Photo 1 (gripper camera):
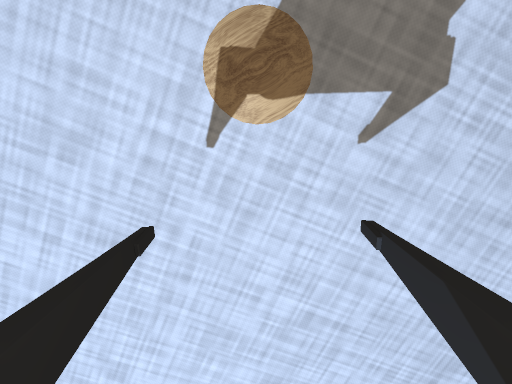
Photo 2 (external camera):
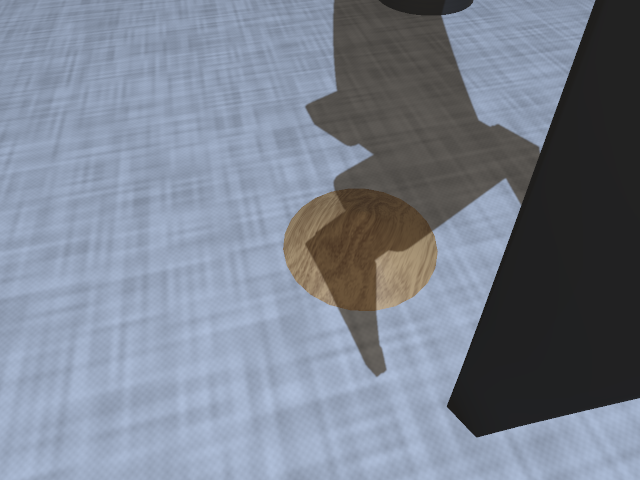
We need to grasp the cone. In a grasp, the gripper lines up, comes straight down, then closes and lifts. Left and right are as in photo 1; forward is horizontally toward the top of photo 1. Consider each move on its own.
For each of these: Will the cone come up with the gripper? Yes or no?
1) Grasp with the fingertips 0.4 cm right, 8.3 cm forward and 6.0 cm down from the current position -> No
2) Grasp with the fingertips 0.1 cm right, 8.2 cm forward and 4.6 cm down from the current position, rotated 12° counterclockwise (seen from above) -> No
